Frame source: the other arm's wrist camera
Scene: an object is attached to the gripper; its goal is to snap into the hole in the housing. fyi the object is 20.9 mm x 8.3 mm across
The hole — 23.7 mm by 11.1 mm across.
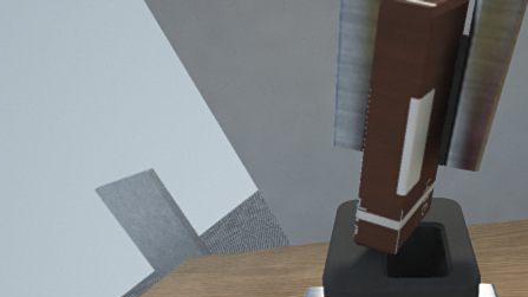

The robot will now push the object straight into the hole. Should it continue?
No. Swing the object's tail end 8.7° left and 6.3° away from the camera, pivoting on its tip. Twist it 20.5° counterclockwise, as seen from its tail end. Shift the object 4.2 mm right and 4.3 mm towards the camera. Then push it straight in.
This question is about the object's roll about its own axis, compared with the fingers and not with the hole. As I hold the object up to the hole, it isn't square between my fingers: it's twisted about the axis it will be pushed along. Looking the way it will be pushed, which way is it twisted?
Clockwise
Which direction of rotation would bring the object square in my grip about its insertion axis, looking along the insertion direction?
Counterclockwise
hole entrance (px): (415, 247)
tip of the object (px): (393, 228)
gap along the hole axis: 2.1 mm
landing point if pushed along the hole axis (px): (393, 238)
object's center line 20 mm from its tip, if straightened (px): (391, 122)
